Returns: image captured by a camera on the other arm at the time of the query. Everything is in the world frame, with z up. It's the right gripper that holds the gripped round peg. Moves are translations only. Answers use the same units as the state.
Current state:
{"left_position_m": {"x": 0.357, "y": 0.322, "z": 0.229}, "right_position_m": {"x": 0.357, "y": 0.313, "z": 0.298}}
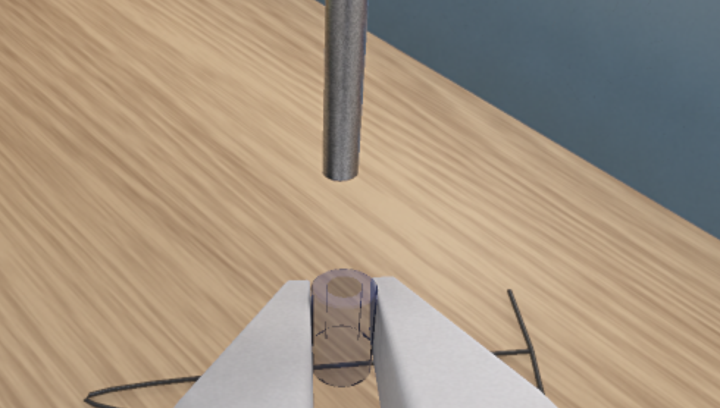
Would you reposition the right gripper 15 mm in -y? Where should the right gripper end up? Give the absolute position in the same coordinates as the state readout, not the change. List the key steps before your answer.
Now at {"x": 0.357, "y": 0.313, "z": 0.298}
Move by {"x": 0.000, "y": -0.015, "z": 0.000}
x: 0.357 + 0.000 = 0.357
y: 0.313 - 0.015 = 0.298
z: 0.298 + 0.000 = 0.298
Answer: {"x": 0.357, "y": 0.298, "z": 0.298}
